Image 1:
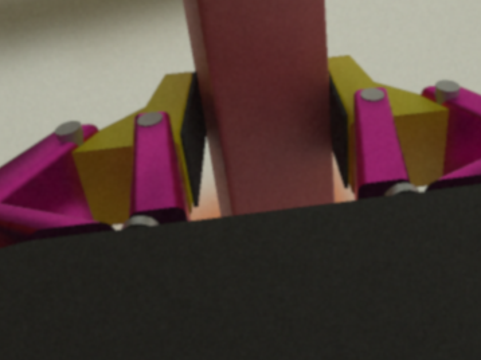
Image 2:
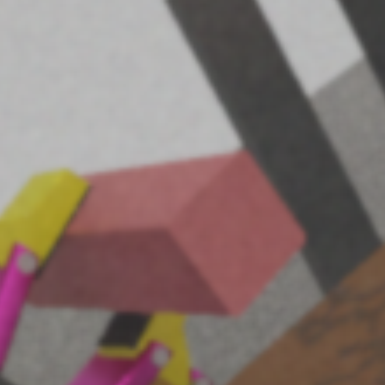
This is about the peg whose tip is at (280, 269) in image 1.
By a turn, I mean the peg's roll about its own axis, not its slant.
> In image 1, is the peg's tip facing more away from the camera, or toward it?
Away
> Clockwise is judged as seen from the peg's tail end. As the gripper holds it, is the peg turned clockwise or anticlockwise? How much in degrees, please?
Anticlockwise, 15.6°
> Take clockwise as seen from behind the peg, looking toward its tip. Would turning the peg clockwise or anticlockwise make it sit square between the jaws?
Clockwise
